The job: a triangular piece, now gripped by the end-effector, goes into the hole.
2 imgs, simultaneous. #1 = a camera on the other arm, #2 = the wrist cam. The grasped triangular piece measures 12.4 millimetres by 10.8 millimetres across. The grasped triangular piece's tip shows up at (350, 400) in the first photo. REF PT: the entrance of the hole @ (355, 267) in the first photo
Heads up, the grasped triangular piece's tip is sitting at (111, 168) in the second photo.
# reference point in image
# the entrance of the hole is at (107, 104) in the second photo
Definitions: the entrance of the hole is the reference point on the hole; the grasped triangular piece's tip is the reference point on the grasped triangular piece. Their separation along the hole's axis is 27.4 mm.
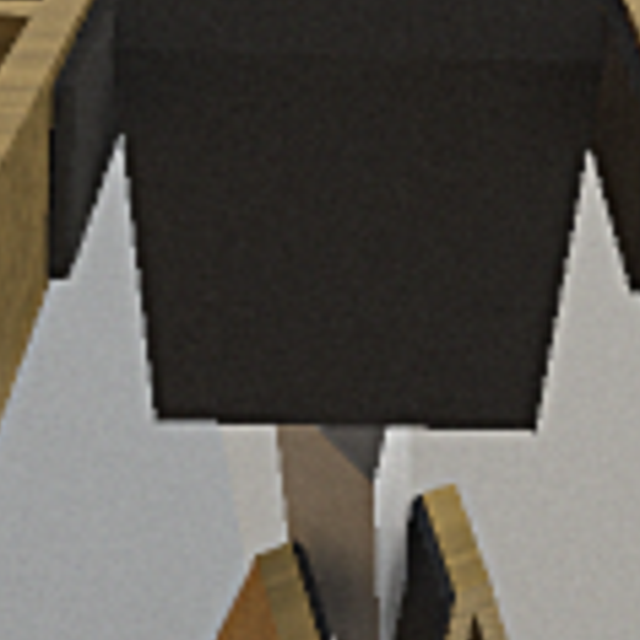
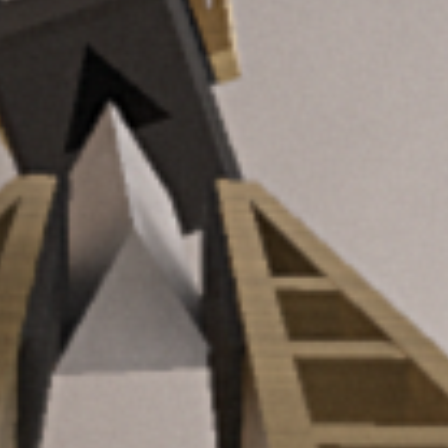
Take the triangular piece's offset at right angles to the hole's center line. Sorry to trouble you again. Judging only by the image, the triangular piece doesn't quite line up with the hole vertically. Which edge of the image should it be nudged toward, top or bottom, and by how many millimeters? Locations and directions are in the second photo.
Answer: Top, 1.5 mm

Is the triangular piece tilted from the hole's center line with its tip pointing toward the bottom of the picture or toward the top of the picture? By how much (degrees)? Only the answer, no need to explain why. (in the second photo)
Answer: Down, 1 degree

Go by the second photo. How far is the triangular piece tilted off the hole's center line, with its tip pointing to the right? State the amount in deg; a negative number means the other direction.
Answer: -2

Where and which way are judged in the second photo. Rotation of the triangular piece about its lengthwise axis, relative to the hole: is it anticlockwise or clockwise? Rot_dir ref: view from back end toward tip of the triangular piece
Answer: Clockwise

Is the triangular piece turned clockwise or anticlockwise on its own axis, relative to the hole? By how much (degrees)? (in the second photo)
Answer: Clockwise, 18 degrees
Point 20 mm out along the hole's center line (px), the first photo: (350, 382)
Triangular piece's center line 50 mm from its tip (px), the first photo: (362, 610)
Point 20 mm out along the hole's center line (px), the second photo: (106, 139)
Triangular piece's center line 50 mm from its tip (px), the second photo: (135, 316)
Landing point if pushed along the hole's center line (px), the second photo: (112, 117)
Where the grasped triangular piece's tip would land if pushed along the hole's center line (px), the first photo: (356, 246)

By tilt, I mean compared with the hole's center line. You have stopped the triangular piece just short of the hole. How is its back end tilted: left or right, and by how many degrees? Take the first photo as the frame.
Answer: Right, 2°

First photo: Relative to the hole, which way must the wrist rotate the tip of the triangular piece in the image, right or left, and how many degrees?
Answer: Right, 2 degrees
